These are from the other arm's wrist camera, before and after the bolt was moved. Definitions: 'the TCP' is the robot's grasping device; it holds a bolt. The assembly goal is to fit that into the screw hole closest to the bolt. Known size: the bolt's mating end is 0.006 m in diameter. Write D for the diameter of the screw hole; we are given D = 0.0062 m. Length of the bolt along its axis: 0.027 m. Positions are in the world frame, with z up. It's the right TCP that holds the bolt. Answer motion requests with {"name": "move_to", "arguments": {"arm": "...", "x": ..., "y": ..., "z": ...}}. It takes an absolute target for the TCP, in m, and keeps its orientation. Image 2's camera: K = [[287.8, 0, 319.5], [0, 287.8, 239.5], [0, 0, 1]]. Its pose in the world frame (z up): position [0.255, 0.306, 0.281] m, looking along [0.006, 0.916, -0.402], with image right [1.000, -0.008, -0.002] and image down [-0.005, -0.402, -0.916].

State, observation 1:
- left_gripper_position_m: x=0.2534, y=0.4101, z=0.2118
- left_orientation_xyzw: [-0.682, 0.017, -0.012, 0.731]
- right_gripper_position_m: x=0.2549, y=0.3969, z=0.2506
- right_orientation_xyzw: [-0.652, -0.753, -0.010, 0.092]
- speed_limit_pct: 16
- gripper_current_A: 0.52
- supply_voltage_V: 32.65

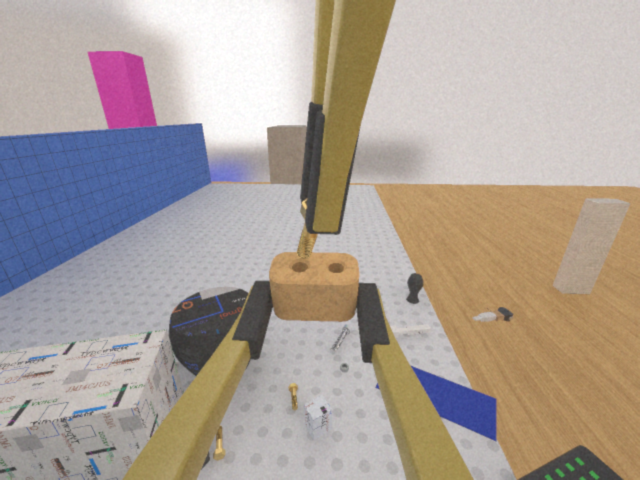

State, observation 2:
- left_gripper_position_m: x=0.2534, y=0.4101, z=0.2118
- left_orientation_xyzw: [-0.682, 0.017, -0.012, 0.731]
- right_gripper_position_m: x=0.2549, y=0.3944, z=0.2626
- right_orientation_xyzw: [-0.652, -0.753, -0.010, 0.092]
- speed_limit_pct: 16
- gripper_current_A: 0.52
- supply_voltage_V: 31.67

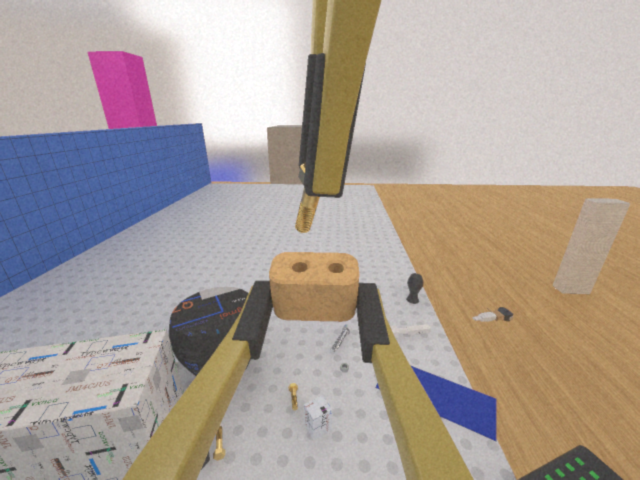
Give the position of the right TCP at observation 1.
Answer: x=0.2549, y=0.3969, z=0.2506
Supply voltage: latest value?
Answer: 31.67 V
